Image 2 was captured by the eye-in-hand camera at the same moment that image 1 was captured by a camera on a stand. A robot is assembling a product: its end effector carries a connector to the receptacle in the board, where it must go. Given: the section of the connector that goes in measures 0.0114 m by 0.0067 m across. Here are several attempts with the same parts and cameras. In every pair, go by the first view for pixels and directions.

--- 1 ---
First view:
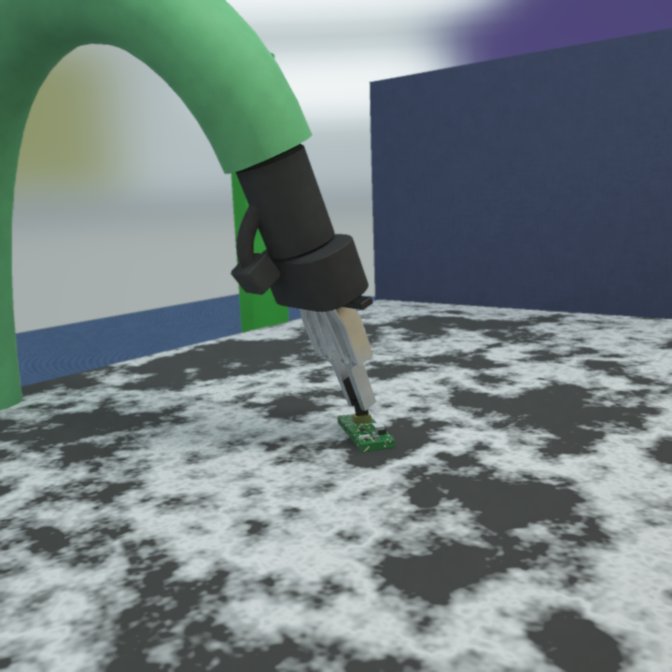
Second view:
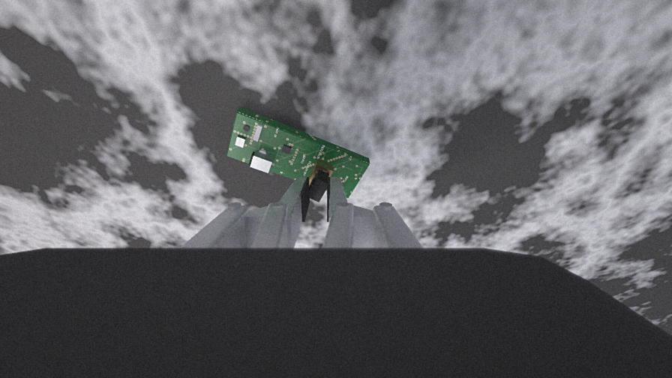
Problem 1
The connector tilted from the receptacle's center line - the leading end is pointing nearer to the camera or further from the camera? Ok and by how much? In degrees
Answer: Further, 6 deg

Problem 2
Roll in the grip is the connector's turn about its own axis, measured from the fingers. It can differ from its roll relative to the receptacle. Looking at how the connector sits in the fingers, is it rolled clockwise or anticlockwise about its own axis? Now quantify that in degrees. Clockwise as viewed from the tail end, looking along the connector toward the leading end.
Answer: Clockwise, 27 deg

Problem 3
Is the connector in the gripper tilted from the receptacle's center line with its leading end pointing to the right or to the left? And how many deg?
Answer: Right, 6 deg
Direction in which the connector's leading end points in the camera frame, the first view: [0.14, 0.95, 0.29]

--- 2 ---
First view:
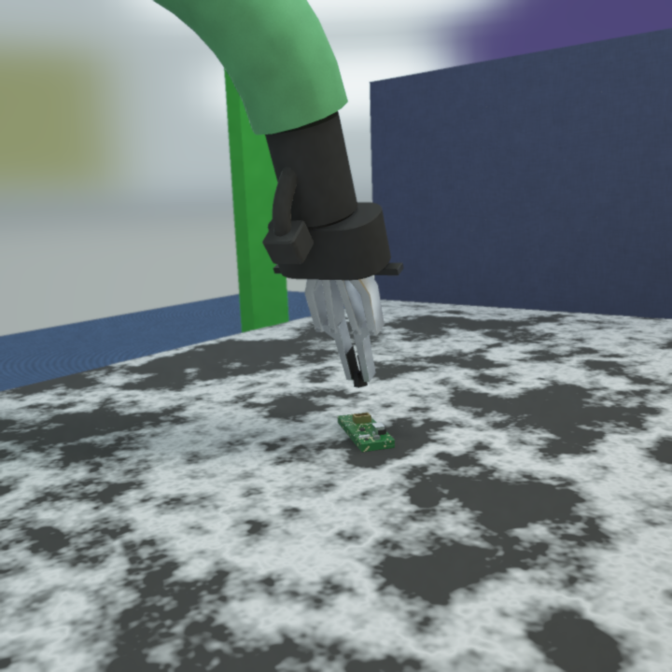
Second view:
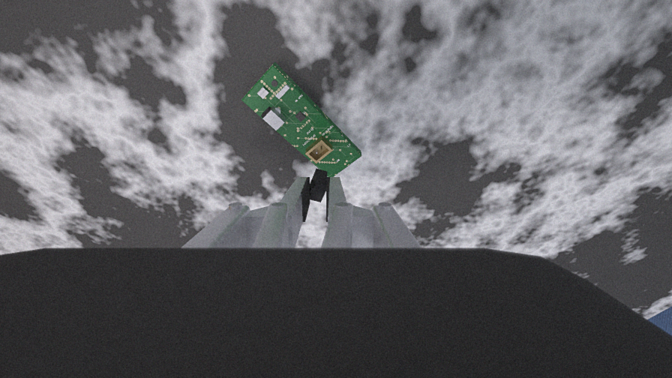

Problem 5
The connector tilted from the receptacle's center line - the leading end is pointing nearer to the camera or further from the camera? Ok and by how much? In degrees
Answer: Nearer, 3 deg

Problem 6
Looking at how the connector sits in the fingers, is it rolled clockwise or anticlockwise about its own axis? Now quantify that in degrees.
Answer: Clockwise, 21 deg

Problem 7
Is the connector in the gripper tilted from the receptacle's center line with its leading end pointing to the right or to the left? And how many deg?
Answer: Right, 1 deg
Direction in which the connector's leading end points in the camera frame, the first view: [0.05, 0.99, 0.15]

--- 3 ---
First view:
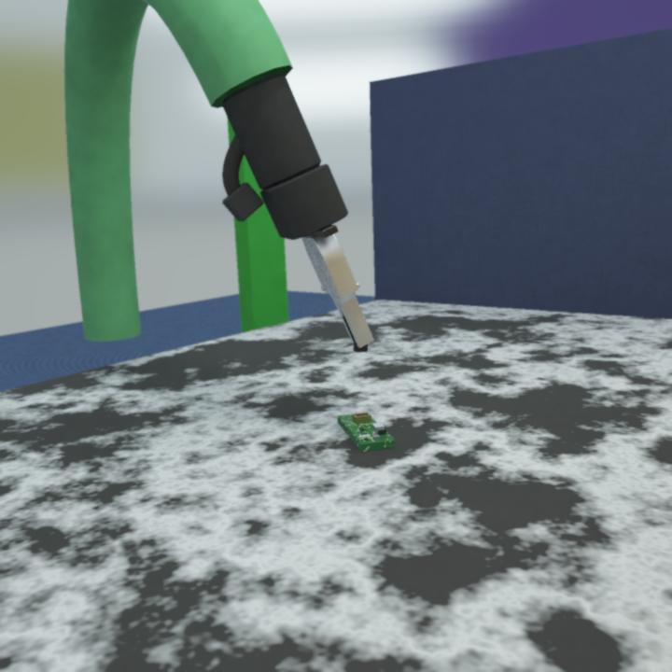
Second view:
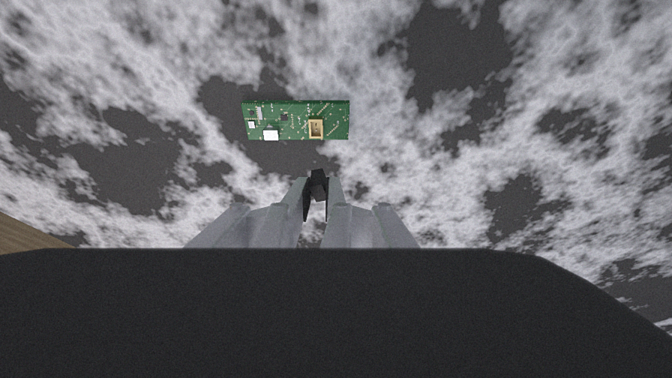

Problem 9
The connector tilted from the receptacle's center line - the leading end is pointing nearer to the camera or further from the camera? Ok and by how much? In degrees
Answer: Nearer, 2 deg

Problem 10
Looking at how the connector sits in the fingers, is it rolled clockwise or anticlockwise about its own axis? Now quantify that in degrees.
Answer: Anticlockwise, 16 deg

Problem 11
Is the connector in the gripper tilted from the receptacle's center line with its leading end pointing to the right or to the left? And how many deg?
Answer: Left, 8 deg
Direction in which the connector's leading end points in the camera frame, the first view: [-0.11, 0.98, 0.16]
